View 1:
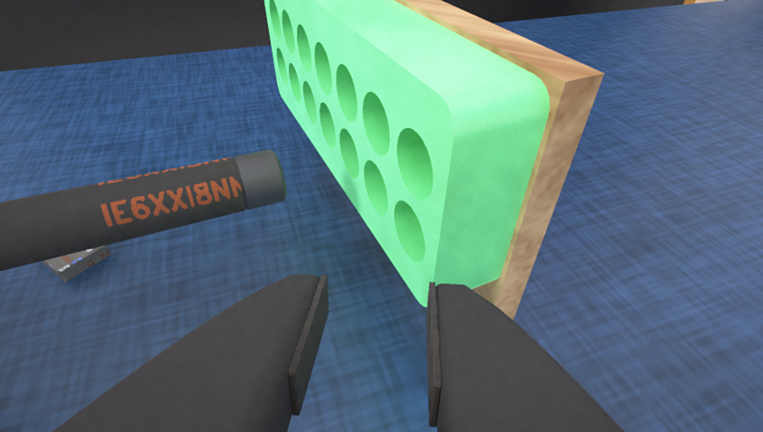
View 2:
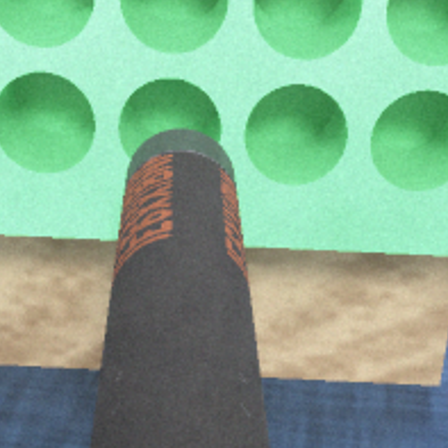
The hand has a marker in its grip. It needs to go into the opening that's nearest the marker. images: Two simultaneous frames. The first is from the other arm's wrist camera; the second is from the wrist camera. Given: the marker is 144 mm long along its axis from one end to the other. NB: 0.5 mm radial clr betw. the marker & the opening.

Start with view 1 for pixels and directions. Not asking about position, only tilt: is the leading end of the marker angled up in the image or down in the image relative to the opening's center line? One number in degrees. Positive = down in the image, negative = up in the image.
1
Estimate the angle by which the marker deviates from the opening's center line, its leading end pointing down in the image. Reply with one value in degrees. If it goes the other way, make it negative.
1
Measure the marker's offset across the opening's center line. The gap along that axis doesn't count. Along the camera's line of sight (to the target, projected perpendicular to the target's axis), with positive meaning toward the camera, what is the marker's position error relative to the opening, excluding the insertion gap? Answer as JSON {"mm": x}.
{"mm": 3}
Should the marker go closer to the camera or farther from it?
Farther
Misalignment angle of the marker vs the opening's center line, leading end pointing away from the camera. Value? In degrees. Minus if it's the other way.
3
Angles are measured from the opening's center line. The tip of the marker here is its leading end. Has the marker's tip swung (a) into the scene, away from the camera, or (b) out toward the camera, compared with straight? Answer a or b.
a
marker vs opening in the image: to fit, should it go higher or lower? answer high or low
high
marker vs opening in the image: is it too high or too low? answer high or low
low
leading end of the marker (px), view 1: [278, 175]
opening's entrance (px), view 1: [348, 153]
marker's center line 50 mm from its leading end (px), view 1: [119, 210]
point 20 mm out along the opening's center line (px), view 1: [298, 165]
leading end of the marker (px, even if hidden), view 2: [180, 181]
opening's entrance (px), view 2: [169, 129]
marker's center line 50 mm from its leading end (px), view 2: [180, 294]
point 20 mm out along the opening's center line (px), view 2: [165, 165]
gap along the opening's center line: 0.028 m
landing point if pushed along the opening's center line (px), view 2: [185, 130]
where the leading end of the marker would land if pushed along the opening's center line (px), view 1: [351, 157]
